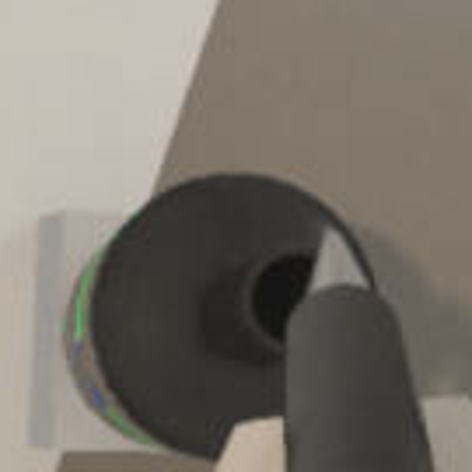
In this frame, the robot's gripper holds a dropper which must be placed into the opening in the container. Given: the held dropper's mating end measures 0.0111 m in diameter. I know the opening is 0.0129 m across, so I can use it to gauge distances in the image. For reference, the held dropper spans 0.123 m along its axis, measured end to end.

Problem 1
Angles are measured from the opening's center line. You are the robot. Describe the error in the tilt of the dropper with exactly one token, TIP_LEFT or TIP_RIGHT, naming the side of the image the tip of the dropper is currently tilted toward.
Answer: TIP_RIGHT

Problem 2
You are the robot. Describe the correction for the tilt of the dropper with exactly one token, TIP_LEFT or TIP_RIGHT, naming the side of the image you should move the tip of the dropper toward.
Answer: TIP_LEFT

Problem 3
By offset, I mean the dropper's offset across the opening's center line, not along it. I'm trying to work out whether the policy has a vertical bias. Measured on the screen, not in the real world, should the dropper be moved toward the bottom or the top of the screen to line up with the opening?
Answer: Bottom

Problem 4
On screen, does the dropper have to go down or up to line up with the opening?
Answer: Down

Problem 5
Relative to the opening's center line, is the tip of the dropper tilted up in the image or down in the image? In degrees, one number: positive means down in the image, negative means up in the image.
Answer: -18

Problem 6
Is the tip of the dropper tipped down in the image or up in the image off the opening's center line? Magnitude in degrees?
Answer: 18 deg up
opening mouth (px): (296, 299)
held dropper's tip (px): (331, 238)
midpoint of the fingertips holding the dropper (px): (355, 434)
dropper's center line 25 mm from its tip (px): (337, 283)
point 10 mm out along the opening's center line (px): (308, 296)
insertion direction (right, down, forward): [-0.24, 0.10, 0.97]
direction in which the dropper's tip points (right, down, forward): [-0.08, -0.21, 0.97]
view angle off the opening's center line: 10 deg
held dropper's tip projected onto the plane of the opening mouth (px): (325, 241)
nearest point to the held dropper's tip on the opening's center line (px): (302, 297)
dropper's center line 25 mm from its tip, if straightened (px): (368, 223)
